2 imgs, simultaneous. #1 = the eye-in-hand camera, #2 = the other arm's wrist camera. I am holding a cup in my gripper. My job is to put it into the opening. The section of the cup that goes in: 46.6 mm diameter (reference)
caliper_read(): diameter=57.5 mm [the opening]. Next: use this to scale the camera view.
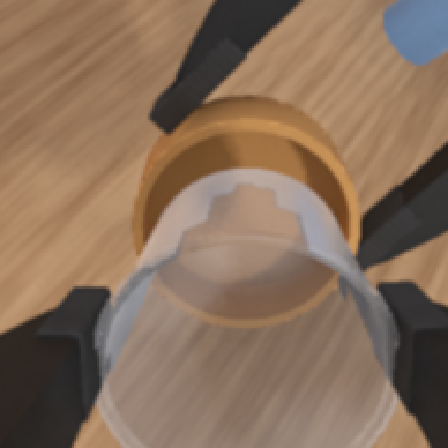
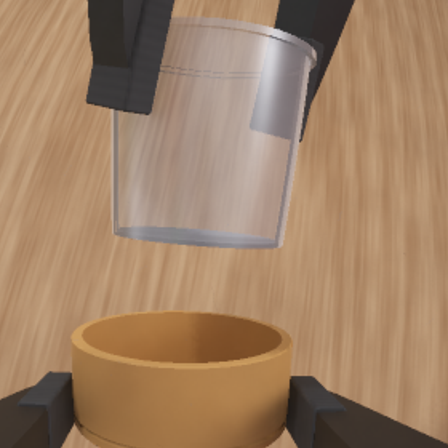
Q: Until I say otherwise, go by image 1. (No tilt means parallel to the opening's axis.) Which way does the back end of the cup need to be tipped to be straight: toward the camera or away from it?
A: The back end needs to be tipped away from the camera.
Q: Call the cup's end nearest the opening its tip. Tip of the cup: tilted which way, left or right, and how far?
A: 2° to the right
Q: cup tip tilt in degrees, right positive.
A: 2
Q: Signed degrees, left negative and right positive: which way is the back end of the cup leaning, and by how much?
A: -2°
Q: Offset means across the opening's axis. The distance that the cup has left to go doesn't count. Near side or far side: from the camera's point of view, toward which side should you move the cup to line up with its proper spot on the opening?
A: Far side
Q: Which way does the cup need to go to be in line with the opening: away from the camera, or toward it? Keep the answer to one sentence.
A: It needs to go away from the camera.
